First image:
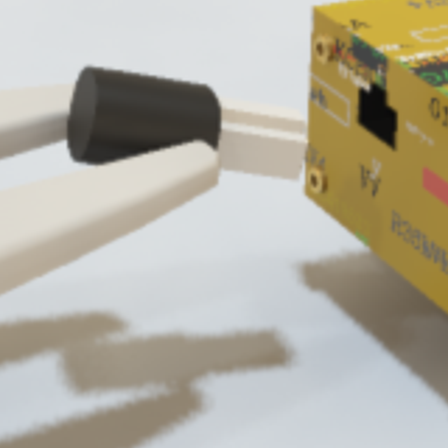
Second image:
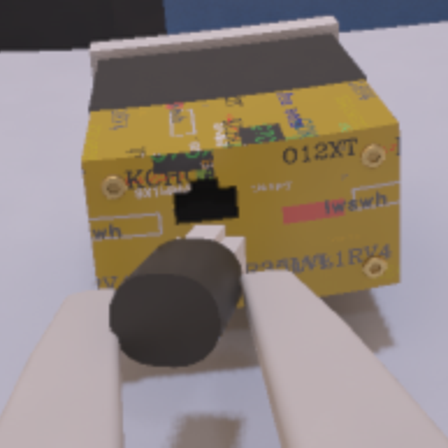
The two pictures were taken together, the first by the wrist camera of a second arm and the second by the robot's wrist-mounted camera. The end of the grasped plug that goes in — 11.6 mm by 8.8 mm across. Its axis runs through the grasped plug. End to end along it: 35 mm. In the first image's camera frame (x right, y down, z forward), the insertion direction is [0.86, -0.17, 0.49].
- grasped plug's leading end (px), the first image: (294, 147)
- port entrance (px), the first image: (377, 117)
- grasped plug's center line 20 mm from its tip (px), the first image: (174, 128)
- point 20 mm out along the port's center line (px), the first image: (268, 139)
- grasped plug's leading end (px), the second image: (211, 254)
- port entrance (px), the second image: (206, 205)
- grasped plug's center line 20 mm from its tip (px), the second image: (187, 289)
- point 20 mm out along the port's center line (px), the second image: (213, 256)
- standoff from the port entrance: 15 mm
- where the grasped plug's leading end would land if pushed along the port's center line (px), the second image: (206, 216)
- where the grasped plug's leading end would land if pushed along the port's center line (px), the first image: (376, 130)

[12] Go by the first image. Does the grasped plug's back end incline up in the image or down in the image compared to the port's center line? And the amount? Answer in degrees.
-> 19° up

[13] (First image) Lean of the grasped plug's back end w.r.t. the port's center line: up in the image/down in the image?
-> up

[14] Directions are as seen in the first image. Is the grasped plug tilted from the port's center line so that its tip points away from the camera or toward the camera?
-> toward

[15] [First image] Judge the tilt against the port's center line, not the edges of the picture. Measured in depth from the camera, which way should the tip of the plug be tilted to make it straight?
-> Away from the camera

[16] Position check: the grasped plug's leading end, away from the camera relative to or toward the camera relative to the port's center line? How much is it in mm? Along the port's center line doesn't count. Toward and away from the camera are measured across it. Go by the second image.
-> 2 mm away
